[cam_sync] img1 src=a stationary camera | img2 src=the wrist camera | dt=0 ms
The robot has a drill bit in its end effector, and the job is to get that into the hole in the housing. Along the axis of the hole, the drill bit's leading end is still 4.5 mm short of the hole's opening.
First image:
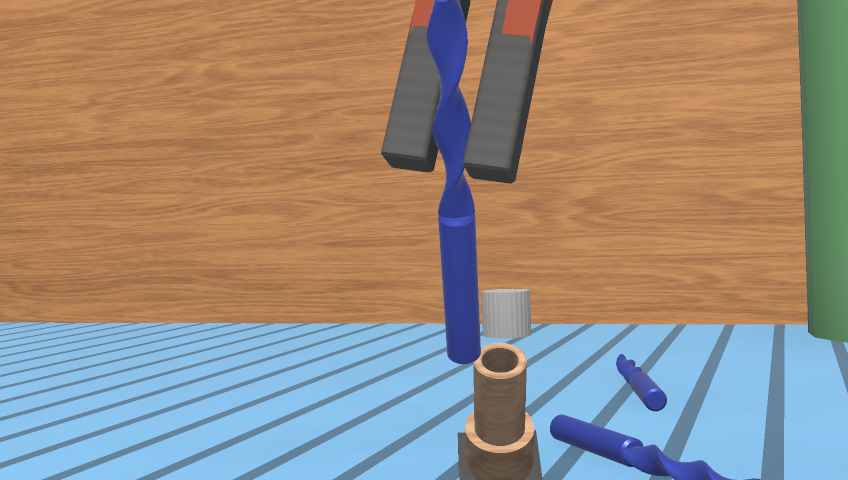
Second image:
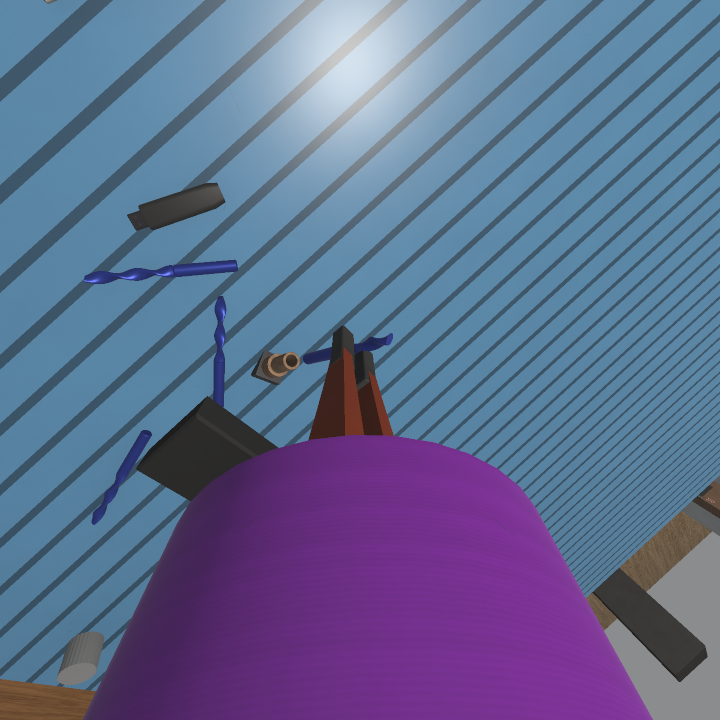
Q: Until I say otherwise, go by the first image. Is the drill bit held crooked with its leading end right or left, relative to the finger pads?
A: right
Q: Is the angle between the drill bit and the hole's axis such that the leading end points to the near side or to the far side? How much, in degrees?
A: near side, 1 deg
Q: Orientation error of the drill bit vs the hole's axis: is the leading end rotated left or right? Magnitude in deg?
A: right, 1 deg
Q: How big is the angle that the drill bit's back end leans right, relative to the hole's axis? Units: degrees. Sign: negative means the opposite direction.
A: -1
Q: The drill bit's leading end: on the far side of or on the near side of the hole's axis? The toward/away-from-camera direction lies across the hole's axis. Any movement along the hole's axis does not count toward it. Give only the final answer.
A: near side
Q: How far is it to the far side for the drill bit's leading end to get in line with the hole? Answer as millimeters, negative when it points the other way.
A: 4
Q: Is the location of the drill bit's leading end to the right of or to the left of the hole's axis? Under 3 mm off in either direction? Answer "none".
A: left
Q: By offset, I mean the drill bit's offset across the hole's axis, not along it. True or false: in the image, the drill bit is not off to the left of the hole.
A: False
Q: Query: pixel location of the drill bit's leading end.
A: (464, 355)
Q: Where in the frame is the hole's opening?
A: (500, 359)
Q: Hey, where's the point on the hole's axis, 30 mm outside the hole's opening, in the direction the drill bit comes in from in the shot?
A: (500, 241)
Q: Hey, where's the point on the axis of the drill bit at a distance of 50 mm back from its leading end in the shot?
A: (452, 136)
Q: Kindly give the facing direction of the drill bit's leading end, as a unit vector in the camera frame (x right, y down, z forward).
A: [0.06, 0.83, 0.56]
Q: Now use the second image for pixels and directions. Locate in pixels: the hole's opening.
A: (291, 360)
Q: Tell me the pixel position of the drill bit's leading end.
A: (307, 359)
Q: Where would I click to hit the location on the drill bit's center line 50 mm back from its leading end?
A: (355, 347)
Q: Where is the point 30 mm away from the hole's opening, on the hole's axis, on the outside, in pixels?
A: (315, 352)
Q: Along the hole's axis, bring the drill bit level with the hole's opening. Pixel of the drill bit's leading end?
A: (304, 360)
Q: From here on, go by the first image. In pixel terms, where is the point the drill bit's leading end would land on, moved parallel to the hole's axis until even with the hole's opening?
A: (464, 371)
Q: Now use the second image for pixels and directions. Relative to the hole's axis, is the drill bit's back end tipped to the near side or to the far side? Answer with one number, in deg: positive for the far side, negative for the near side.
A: 0
